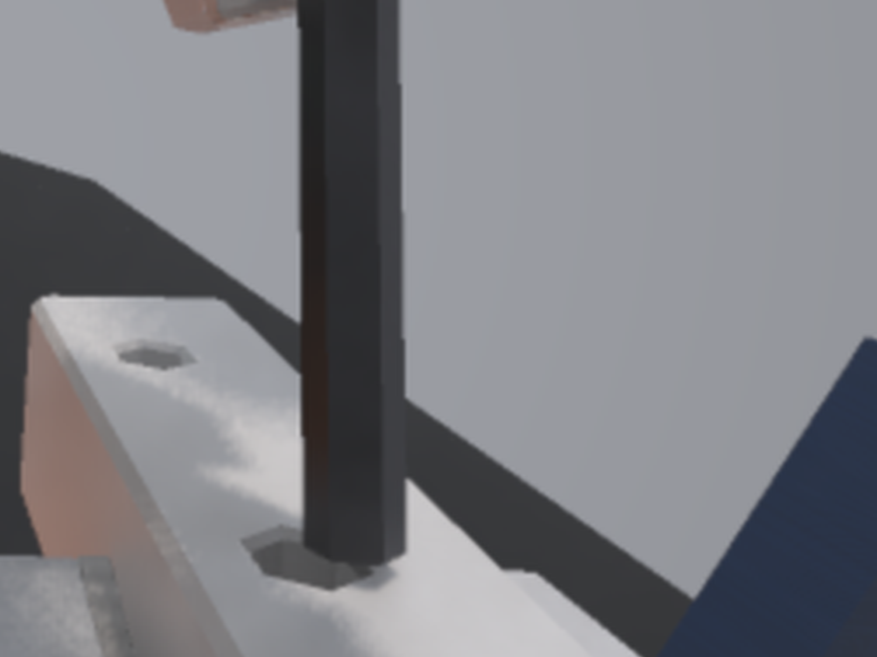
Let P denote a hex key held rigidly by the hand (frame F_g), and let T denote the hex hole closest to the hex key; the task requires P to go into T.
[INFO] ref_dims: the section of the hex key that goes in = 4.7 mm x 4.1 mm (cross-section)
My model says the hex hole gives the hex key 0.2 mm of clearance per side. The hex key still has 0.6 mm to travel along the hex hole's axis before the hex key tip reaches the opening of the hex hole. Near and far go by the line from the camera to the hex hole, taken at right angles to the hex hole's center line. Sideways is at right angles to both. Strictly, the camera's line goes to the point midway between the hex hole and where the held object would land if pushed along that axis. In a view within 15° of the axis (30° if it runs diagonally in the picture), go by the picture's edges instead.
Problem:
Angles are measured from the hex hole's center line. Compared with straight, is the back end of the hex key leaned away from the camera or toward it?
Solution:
Away from the camera
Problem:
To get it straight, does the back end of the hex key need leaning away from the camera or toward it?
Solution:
Toward the camera
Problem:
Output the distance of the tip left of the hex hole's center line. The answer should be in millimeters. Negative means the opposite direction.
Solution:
-2.2
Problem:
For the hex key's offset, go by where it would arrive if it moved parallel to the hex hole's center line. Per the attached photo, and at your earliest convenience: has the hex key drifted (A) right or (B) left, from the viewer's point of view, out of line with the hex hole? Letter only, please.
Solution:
A
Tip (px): (354, 554)
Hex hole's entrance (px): (305, 556)
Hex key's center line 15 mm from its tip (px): (350, 239)
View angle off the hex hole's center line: 63.3°
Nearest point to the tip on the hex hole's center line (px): (306, 544)
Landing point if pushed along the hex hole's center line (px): (352, 567)
